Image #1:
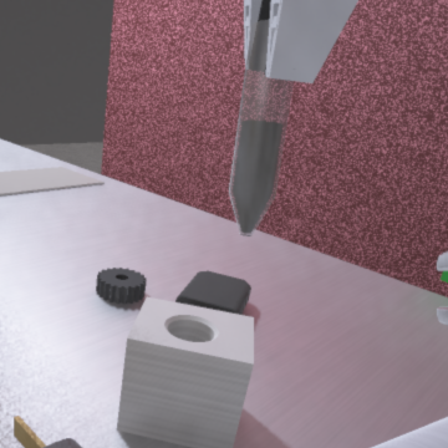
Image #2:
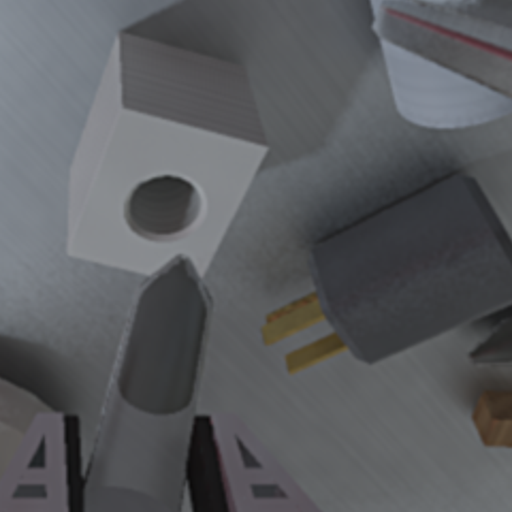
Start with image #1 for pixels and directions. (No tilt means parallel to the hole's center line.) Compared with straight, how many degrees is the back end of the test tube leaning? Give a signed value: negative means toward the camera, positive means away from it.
+11°
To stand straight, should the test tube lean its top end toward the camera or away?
toward
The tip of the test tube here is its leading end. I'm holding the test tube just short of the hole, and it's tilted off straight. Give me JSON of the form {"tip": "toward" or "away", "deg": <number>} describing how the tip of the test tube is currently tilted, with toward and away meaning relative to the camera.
{"tip": "toward", "deg": 11}
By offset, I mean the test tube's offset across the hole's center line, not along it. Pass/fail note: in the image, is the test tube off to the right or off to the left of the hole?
Off to the right
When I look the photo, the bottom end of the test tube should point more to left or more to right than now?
left
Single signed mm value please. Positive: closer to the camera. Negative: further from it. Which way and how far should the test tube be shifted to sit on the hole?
3
